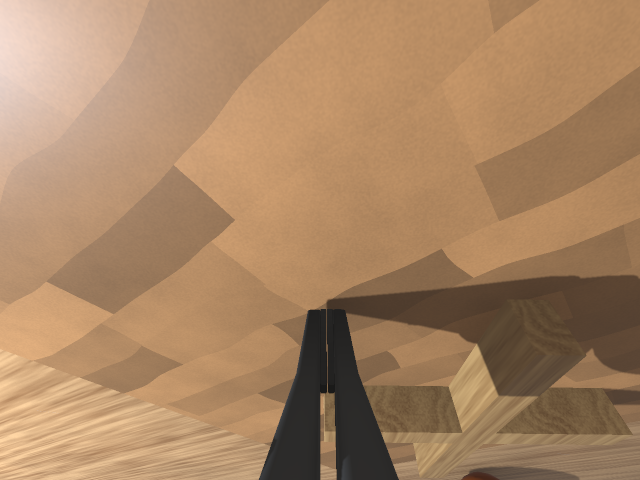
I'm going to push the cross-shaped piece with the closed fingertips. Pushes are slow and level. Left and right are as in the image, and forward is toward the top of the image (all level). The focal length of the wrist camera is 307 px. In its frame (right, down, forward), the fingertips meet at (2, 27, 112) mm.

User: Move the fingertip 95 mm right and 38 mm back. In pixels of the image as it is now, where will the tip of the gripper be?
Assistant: (537, 365)

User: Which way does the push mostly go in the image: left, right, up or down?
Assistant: right

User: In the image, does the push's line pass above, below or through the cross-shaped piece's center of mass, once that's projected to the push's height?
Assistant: Above it

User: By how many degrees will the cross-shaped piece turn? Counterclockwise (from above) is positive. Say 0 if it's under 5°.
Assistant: -25

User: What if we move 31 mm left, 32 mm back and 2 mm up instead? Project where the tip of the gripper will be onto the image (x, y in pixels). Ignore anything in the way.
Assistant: (254, 360)

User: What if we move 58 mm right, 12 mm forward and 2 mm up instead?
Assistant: (501, 298)
